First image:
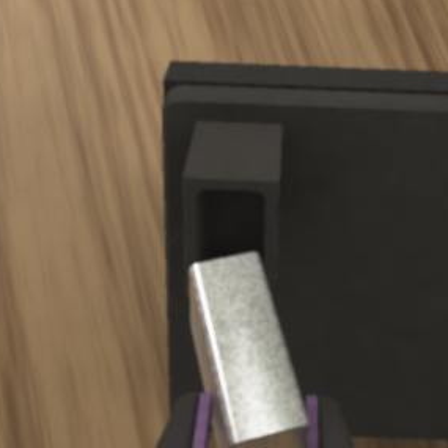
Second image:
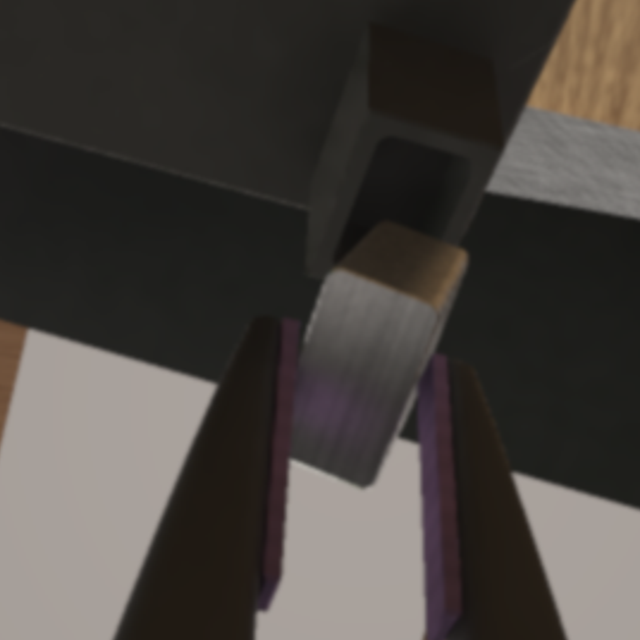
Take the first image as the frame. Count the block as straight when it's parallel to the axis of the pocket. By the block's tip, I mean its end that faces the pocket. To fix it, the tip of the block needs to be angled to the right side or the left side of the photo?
It needs to be angled to the right side.
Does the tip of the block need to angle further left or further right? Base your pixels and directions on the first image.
Further right
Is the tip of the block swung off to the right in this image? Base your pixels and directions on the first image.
No.
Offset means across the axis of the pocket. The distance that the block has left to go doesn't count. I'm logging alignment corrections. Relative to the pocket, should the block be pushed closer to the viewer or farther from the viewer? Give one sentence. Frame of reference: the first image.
It should be pushed farther from the viewer.
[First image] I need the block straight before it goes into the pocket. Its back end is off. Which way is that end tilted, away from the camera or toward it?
Away from the camera.
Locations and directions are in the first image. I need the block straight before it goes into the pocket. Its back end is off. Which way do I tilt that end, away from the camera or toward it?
Toward the camera.
